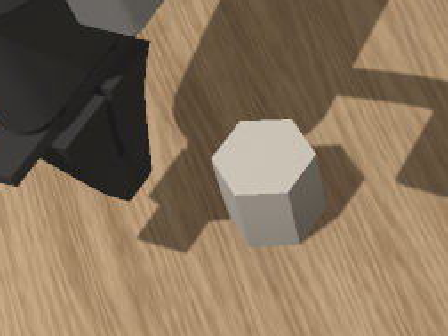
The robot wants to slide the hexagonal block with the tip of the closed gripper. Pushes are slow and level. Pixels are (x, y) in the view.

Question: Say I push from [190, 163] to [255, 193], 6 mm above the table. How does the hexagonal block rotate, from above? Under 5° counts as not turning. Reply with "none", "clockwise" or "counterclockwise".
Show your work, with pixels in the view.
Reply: In the view, it goes mostly right.
The center of mass is at [270, 183]. Projected to the push's height, it's at [274, 201].
The push's line passes through the center of mass.
Pushing right, through the center of mass, slides it with almost no turn.
Answer: none
